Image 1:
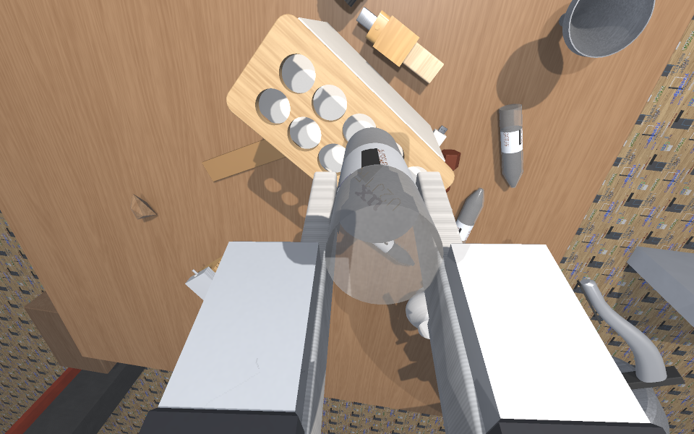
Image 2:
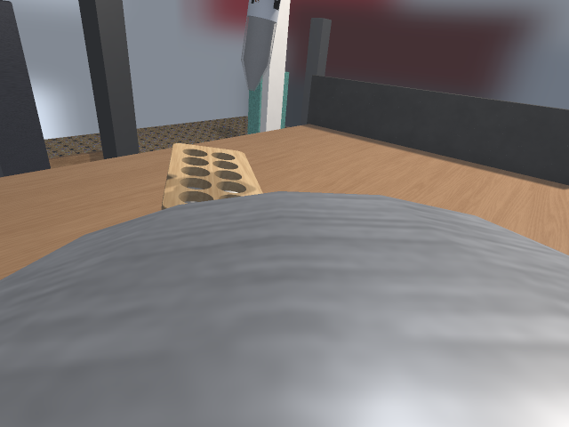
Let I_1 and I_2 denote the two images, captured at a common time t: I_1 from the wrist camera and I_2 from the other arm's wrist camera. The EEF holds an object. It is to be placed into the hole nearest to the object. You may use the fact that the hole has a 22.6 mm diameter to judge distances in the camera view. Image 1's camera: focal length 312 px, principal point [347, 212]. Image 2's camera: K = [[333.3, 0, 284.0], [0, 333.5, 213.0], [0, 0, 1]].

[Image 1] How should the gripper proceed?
Shift the object 5.1 mm to the left and 6.6 mm toward the bottom of the picture. Then push it straight in.

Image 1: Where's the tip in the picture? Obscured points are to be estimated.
[370, 144]

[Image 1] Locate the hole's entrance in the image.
[359, 131]

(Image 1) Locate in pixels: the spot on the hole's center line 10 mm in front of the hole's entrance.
[359, 134]

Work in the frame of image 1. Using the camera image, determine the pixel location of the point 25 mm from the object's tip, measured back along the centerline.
[371, 158]

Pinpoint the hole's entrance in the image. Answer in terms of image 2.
[228, 175]

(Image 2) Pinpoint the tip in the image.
[251, 90]

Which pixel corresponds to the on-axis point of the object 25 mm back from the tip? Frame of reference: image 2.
[256, 53]

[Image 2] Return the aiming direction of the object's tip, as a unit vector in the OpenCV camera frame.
[-0.20, 0.89, 0.41]

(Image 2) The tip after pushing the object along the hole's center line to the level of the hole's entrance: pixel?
[238, 175]

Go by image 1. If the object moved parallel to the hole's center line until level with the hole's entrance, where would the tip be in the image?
[367, 121]
